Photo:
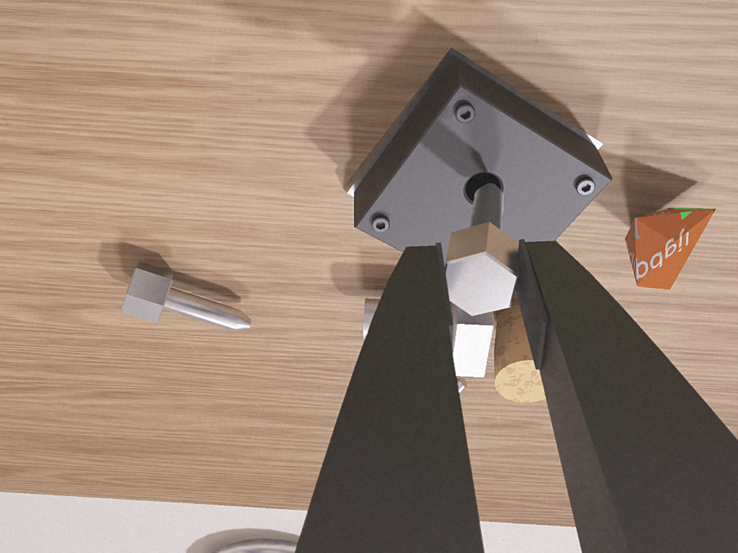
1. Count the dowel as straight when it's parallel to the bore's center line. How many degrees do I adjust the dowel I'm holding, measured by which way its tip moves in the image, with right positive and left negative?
-11°

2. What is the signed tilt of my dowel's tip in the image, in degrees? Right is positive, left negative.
11°

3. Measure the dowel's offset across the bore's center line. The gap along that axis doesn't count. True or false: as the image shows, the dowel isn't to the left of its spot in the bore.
True

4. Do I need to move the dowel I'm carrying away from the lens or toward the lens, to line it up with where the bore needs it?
I need to move it away from the lens.

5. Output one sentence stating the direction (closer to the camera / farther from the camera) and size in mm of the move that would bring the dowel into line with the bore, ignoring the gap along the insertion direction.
Move it 1.9 mm farther from the camera.

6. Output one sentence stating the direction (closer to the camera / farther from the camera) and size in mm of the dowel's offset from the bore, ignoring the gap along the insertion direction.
The dowel is 1.9 mm closer to the camera.
